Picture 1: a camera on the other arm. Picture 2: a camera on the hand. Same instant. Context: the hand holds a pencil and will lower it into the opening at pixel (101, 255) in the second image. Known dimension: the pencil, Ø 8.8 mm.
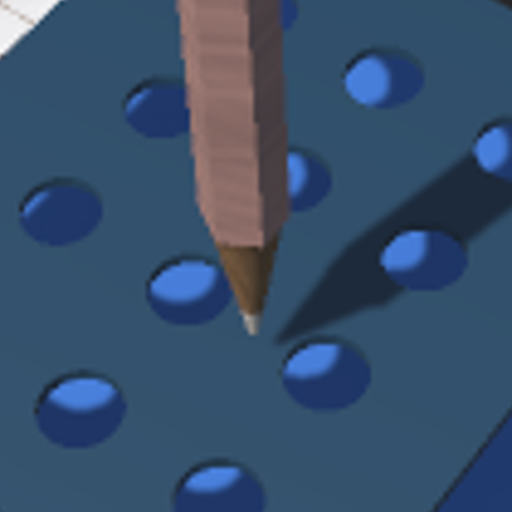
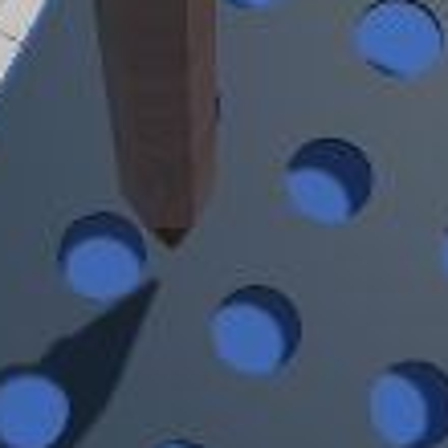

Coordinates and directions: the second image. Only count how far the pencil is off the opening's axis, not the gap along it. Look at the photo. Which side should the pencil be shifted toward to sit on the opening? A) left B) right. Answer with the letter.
A
